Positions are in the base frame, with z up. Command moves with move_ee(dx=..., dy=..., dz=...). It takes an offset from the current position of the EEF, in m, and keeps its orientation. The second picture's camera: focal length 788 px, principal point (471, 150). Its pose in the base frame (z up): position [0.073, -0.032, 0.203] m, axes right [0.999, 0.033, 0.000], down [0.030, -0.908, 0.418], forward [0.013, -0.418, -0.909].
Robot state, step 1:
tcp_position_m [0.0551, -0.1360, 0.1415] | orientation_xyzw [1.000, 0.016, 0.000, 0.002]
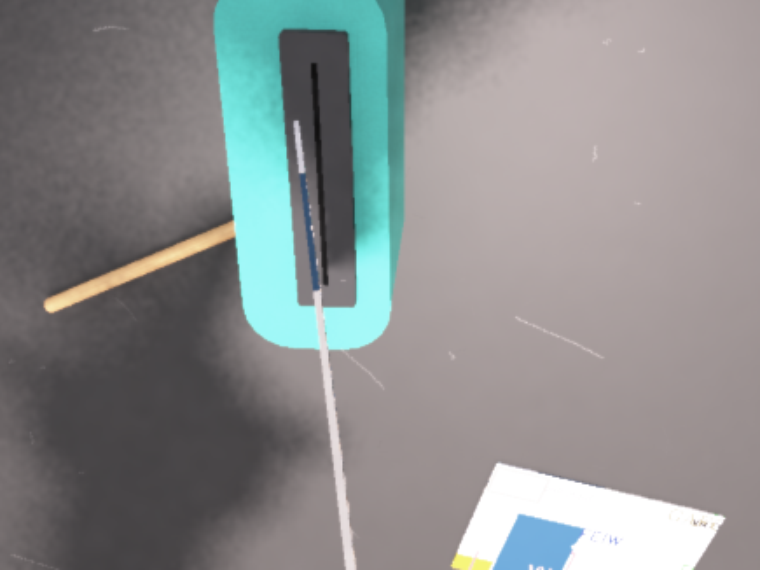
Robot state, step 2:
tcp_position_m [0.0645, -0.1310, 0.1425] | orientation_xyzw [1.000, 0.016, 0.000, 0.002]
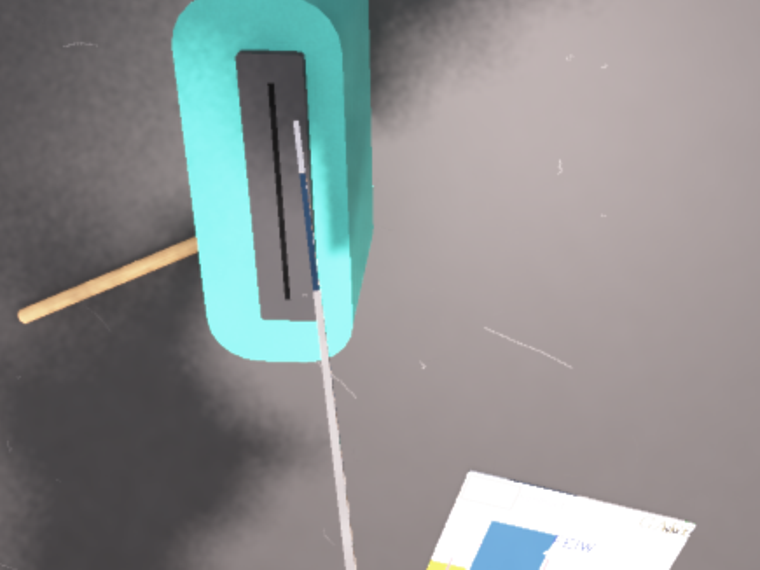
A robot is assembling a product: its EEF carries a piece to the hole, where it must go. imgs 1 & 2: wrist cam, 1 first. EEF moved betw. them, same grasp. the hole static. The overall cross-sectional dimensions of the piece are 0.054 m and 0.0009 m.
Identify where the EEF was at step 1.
[0.0551, -0.1360, 0.1415]

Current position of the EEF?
[0.0645, -0.1310, 0.1425]
